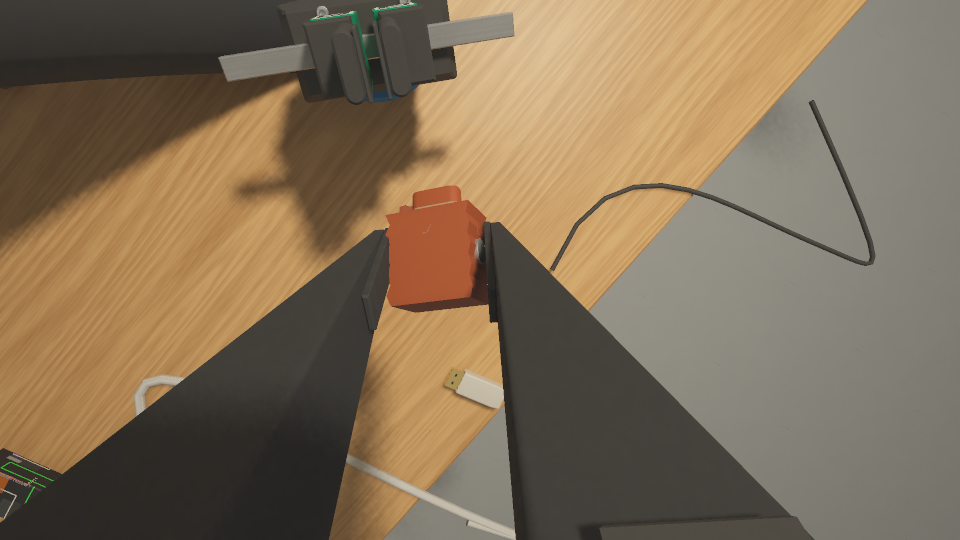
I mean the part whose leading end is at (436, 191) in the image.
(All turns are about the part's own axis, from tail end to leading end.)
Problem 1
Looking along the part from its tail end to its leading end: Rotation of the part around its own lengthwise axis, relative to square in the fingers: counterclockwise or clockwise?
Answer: counterclockwise
